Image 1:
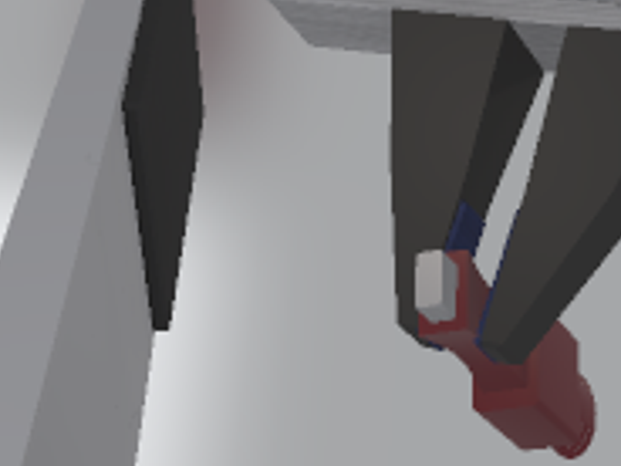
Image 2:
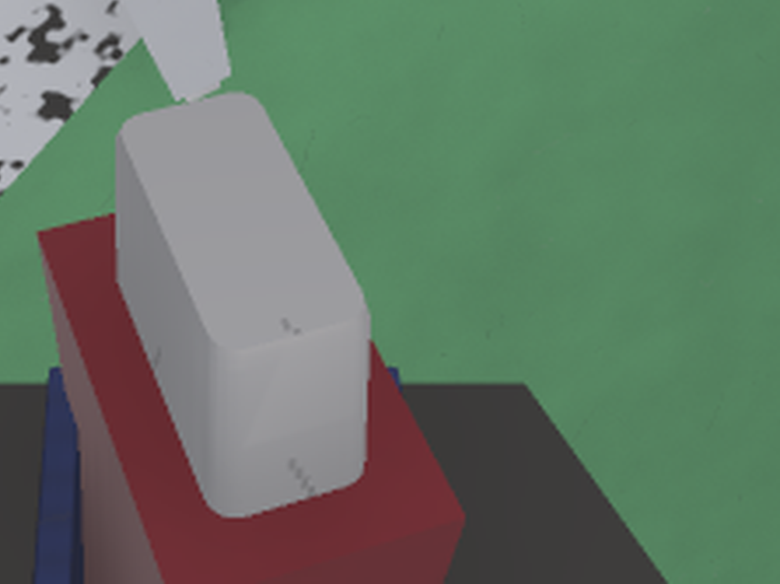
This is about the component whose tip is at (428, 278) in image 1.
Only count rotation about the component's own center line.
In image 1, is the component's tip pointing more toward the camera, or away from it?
Toward
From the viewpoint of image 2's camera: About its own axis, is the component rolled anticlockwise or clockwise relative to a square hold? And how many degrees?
Anticlockwise, 19°
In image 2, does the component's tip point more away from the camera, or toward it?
Toward
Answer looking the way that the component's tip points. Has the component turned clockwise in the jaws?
Yes
